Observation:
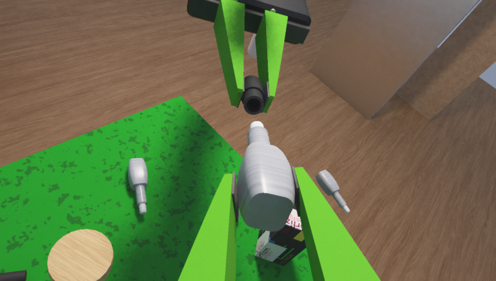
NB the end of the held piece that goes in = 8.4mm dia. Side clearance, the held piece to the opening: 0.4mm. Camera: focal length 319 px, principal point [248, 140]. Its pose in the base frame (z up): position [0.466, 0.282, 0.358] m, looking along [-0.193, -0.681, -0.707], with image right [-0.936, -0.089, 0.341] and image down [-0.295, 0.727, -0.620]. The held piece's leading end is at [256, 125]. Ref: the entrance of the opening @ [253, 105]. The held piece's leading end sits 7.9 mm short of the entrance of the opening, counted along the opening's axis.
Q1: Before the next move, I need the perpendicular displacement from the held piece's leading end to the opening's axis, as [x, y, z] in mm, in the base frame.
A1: [4.8, -3.2, 8.6]

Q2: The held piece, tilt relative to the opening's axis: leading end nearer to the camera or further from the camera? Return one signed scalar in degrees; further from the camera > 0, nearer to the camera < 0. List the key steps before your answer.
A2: If it were straight, the held piece would be seen about 26° from end-on
It's seen about 26° from end-on
Its back end leans 26 - 26 = 0°
Final answer: 0

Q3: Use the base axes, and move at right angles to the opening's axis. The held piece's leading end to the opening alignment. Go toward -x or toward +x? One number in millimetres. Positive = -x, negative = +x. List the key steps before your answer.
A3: Move to the right ≈ 0.1 mm, along [-0.88, -0.16, 0.44]
Move further from the camera ≈ -10.4 mm, along [-0.47, 0.30, -0.83]
x: 0.1 × -0.88 + -10.4 × -0.47 = 4.8 mm
Final answer: -4.8

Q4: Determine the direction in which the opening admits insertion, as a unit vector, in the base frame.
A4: [0.00, -0.94, -0.34]

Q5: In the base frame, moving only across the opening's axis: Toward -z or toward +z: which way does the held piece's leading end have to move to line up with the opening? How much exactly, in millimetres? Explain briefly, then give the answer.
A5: Move to the right ≈ 0.1 mm, along [-0.88, -0.16, 0.44]
Move further from the camera ≈ -10.4 mm, along [-0.47, 0.30, -0.83]
z: 0.1 × 0.44 + -10.4 × -0.83 = 8.7 mm
Final answer: 8.7 mm +z

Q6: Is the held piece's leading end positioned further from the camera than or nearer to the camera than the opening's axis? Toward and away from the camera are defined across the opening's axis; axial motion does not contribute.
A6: Further

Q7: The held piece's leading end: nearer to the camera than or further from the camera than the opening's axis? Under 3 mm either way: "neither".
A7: Further
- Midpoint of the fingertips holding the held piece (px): [264, 182]
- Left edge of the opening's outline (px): [246, 106]
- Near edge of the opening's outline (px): [252, 98]
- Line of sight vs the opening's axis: 22°
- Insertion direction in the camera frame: [-0.03, -0.47, 0.88]
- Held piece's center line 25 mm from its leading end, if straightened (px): [259, 145]
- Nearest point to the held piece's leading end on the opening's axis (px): [254, 110]
